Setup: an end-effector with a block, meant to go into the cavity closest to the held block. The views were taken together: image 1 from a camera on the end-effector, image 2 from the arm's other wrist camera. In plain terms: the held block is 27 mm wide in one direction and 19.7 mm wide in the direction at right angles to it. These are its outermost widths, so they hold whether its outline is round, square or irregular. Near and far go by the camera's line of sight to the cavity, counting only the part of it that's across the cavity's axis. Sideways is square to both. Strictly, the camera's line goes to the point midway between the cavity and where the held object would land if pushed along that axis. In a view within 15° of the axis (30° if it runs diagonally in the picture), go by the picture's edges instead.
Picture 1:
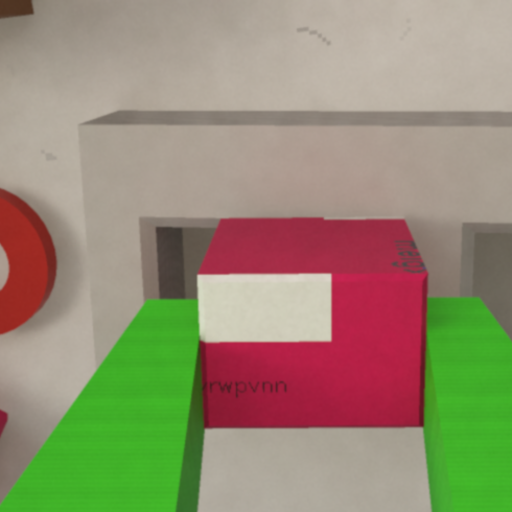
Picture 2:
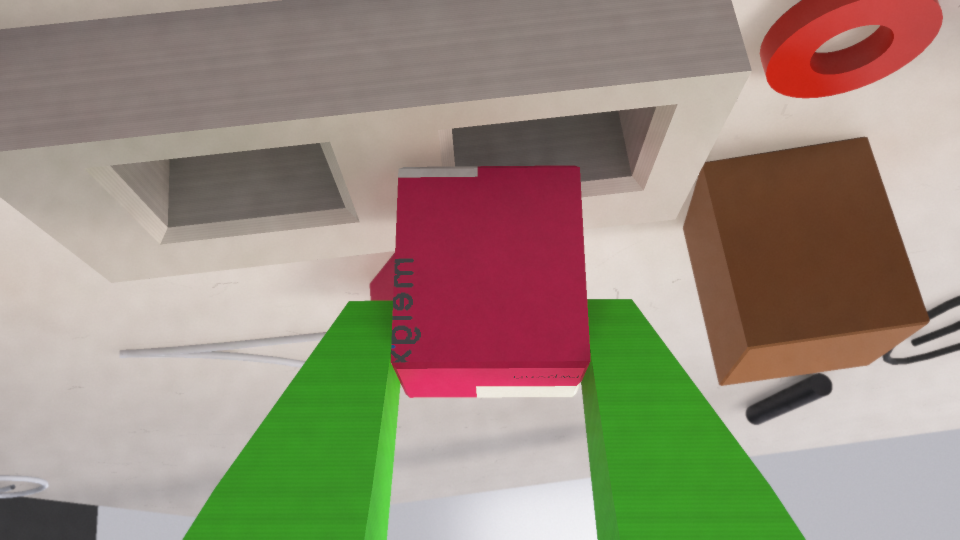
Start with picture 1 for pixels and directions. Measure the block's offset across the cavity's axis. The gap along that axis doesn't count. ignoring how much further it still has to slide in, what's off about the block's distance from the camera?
it's too close
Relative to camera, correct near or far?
Far
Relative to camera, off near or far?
Near
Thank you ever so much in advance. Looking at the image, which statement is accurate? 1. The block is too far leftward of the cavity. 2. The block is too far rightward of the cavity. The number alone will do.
2
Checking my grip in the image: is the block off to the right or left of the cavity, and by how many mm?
Right, 7.1 mm
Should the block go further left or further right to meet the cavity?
left
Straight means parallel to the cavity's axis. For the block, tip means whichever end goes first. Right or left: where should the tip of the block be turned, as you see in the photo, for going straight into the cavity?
right
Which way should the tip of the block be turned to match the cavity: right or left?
Right
